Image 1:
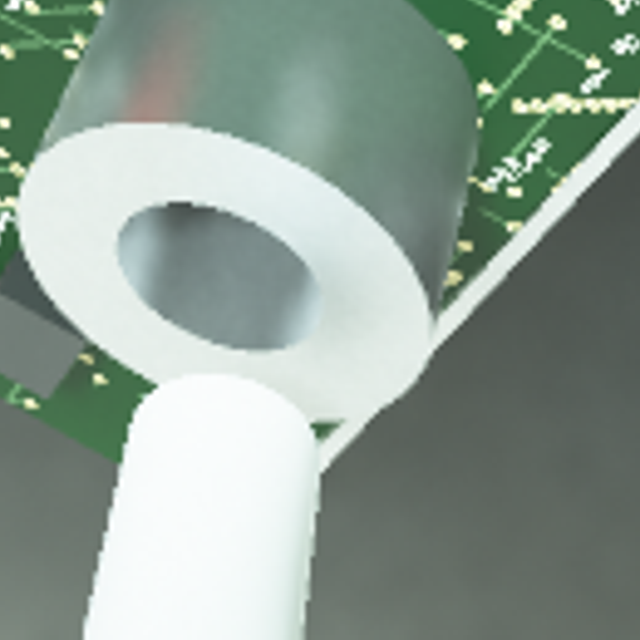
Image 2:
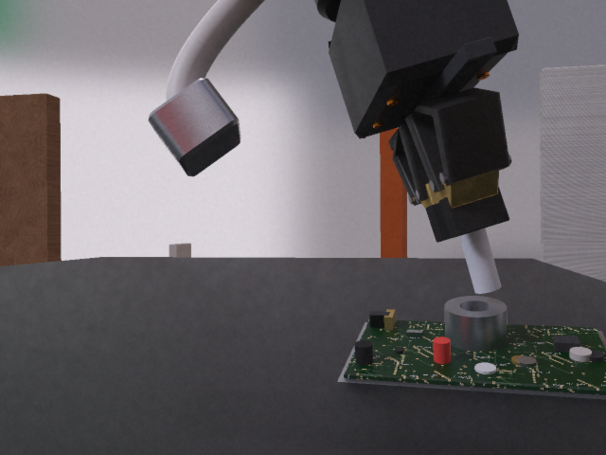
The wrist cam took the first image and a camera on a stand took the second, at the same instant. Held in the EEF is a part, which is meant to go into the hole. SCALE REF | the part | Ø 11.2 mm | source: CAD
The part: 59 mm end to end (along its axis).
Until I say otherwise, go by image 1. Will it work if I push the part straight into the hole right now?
No. Tilt the part's tail end 6° to the left and 13° further from the camera, pivoting on its tip. Shift the part 3.5 mm to the left and 6.1 mm nearer to the camera. Then slide it straight in.

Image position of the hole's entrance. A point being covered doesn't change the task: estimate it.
(217, 278)

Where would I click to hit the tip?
(224, 451)

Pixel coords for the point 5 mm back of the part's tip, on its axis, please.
(212, 524)

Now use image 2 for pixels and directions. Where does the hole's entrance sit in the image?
(475, 306)

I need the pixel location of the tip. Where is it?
(488, 289)

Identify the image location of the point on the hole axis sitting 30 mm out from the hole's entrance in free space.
(474, 237)

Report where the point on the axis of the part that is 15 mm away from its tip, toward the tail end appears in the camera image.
(478, 255)

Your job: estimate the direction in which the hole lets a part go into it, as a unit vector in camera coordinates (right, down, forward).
[0.07, 0.97, 0.23]

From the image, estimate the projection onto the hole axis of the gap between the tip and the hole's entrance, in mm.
6.1

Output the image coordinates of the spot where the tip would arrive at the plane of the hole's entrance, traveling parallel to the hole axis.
(488, 302)

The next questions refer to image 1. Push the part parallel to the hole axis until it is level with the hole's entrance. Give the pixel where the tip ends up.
(254, 358)
